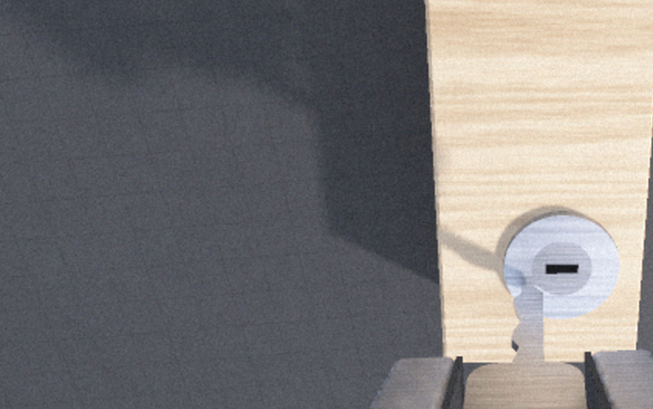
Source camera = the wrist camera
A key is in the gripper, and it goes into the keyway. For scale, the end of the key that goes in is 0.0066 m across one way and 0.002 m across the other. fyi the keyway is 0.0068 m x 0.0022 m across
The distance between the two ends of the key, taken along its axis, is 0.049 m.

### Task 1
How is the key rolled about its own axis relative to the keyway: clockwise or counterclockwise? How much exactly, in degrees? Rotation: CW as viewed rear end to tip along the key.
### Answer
2 deg counterclockwise

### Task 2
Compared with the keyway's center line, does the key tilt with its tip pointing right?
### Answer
yes

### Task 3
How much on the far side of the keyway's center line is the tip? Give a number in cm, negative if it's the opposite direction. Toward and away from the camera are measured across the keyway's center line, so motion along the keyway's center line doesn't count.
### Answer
0.34

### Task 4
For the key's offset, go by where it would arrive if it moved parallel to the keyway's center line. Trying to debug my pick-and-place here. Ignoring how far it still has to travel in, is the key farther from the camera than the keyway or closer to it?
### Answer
Farther

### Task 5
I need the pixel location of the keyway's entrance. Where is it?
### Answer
(561, 269)

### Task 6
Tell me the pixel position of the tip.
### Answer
(526, 289)

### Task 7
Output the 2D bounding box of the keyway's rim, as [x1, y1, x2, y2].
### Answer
[545, 264, 578, 273]

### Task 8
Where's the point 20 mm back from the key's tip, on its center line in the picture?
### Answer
(526, 340)

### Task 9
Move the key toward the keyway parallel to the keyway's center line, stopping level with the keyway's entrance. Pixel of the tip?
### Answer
(526, 286)

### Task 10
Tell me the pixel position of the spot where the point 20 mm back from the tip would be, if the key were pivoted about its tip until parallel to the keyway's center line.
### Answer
(529, 340)
